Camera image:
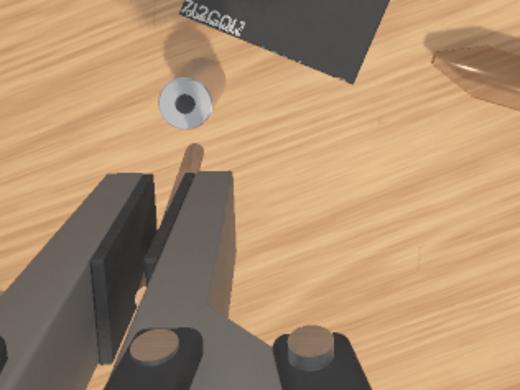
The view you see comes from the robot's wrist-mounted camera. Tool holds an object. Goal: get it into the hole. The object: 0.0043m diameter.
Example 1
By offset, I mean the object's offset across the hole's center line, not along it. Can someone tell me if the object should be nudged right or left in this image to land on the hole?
It should be nudged left.

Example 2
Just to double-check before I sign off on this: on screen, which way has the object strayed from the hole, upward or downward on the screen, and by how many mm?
Downward, 8.7 mm

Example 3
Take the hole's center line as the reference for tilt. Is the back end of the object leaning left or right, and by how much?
Right, 4.9°

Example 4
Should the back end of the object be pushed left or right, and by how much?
Left, 4.9°

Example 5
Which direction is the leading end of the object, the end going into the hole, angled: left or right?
left
